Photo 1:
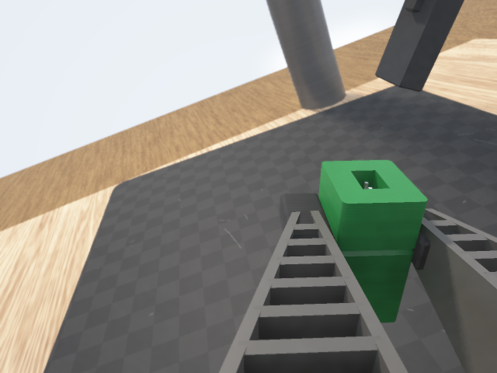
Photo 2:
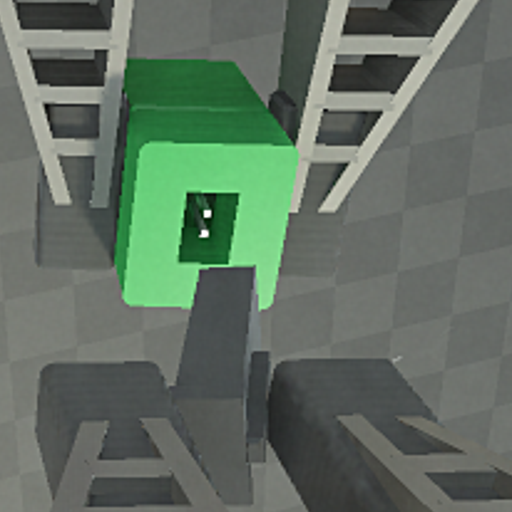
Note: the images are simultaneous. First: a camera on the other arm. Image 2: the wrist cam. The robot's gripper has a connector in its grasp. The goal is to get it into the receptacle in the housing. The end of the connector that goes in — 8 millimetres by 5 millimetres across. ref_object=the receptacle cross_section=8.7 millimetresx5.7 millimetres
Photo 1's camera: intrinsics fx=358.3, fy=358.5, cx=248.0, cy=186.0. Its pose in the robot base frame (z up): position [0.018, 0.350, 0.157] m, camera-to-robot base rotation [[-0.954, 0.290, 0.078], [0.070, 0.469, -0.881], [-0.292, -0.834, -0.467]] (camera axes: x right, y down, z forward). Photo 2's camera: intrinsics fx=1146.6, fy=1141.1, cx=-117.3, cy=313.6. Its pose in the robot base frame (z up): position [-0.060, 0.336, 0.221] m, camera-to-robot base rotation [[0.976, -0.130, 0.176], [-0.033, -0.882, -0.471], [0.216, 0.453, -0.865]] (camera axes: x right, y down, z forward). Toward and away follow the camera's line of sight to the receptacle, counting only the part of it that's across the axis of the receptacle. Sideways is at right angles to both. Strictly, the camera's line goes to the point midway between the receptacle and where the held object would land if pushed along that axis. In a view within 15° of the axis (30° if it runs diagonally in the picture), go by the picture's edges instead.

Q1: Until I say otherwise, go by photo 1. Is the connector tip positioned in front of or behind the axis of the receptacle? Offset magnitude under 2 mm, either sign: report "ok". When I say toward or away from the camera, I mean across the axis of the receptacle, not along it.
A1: ok
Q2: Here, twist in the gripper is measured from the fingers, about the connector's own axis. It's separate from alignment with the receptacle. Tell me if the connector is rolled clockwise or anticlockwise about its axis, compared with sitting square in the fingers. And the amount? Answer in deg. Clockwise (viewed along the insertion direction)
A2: 12° anticlockwise
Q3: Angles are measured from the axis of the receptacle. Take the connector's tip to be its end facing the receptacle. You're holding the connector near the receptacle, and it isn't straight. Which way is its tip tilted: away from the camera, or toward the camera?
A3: toward
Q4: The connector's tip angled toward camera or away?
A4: toward
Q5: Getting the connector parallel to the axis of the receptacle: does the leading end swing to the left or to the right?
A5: right
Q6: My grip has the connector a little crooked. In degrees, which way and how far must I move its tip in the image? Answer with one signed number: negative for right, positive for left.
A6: -13°
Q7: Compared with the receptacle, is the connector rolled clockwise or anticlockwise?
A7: anticlockwise
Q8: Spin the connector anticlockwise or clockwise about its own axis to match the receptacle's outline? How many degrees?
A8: 12° clockwise
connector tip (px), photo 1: (396, 83)
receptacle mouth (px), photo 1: (369, 179)
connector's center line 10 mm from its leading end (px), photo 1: (421, 27)
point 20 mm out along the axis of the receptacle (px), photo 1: (385, 85)
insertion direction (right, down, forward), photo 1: [0.01, 0.88, 0.47]
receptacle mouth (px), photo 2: (207, 228)
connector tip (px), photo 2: (231, 303)
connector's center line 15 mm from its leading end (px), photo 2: (219, 381)
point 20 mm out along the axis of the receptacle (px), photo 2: (244, 313)
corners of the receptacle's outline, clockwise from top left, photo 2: (186, 191), (239, 193), (228, 264), (177, 263)
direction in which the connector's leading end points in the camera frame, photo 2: [0.32, -0.44, 0.84]
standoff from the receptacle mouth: 20.5 mm
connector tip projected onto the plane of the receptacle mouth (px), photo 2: (194, 218)
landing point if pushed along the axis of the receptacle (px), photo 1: (378, 181)
